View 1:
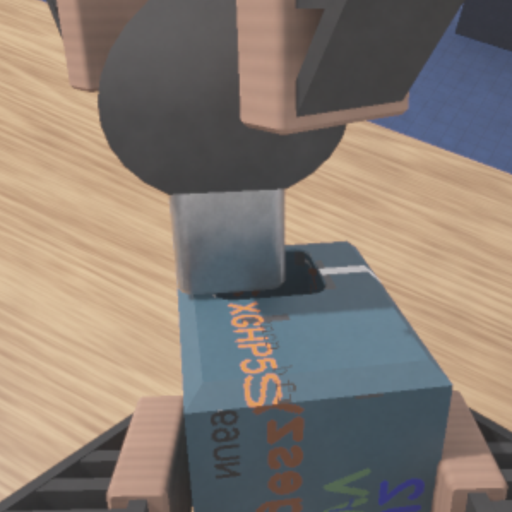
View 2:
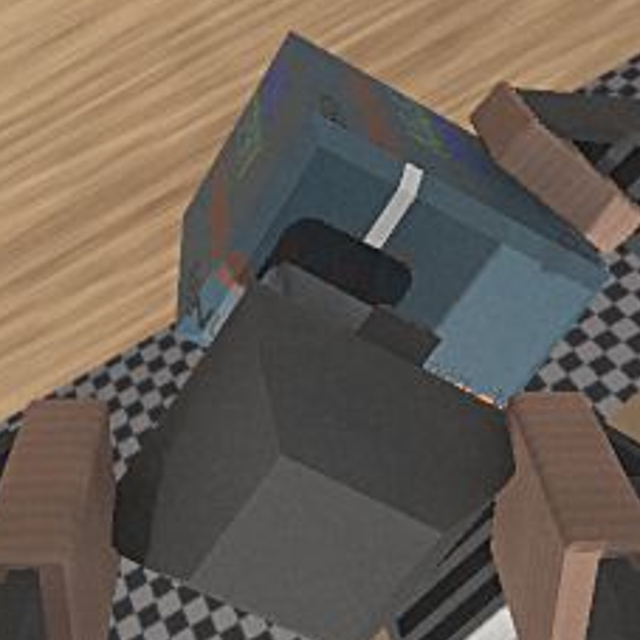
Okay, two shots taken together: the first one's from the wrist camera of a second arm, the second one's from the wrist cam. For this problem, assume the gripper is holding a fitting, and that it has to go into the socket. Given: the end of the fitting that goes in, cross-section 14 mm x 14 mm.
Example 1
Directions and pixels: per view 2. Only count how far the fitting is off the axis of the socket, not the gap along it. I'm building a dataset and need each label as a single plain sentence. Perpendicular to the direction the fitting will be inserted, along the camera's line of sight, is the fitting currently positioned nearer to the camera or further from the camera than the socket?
It is positioned further from the camera.
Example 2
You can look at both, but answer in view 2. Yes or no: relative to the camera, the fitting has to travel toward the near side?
Yes
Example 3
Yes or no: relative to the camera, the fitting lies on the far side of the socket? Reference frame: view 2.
Yes
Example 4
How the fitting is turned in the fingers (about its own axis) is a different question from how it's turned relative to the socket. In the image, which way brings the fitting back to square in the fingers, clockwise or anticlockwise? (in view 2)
anticlockwise
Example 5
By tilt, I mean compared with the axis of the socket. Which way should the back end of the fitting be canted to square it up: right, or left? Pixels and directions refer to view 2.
It should be canted right.
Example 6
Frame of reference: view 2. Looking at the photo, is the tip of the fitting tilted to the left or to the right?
To the right.
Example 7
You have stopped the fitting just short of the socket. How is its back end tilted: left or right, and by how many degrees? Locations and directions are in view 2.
Left, 2°
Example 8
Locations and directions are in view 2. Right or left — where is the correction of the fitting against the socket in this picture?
Right
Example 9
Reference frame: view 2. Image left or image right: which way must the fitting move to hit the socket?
Image right
